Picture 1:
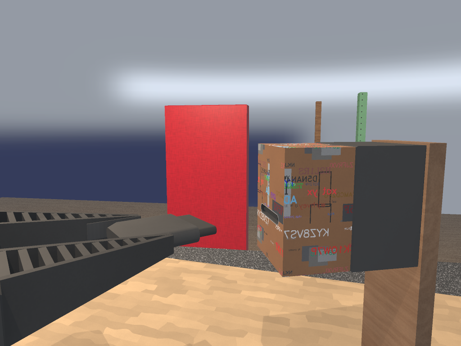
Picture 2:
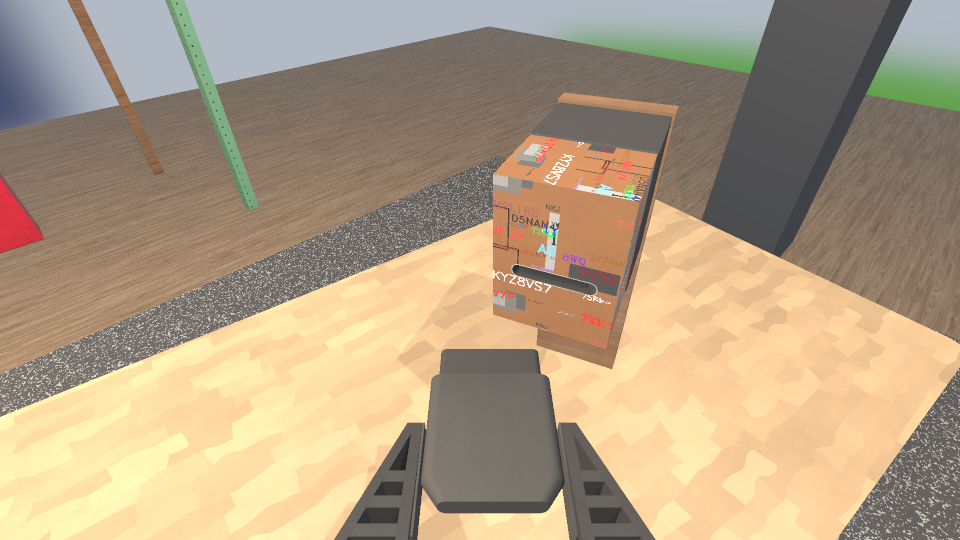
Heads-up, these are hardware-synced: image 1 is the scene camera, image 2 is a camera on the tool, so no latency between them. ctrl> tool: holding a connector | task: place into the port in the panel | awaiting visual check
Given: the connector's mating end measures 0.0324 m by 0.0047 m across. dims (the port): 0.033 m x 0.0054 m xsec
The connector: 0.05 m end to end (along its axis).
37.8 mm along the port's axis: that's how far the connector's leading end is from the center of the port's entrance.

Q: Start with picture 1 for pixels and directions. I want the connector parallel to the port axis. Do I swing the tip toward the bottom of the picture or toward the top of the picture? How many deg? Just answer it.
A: 6° down
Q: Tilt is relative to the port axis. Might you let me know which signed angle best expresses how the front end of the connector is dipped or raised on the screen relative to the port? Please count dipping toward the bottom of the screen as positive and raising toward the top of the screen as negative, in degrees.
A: -6°
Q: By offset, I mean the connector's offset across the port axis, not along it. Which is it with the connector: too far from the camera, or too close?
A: Too far from the camera, 10.8 mm.
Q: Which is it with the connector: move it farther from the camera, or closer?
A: Move it closer to the camera, 10.8 mm.
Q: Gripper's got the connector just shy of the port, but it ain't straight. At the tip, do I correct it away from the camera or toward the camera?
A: Toward
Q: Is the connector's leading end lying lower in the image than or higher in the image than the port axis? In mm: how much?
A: 3.8 mm lower
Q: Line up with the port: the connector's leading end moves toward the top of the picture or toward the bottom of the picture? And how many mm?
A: 3.8 mm up
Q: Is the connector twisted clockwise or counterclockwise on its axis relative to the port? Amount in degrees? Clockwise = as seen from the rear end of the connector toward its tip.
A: 1° clockwise
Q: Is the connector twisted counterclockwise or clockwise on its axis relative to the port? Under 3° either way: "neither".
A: neither
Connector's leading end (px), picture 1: (201, 223)
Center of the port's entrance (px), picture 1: (269, 213)
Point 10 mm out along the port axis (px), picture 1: (252, 214)
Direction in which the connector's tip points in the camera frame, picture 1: [0.81, -0.07, 0.58]
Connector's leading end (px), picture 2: (489, 353)
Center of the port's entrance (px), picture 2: (553, 279)
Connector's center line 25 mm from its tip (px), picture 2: (491, 418)
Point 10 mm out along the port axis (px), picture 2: (544, 295)
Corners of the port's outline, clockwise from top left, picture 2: (513, 263), (596, 285), (594, 296), (512, 274)
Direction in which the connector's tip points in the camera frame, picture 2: [0.00, -0.62, 0.79]
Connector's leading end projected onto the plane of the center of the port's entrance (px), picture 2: (528, 286)
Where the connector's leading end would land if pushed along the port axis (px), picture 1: (264, 220)
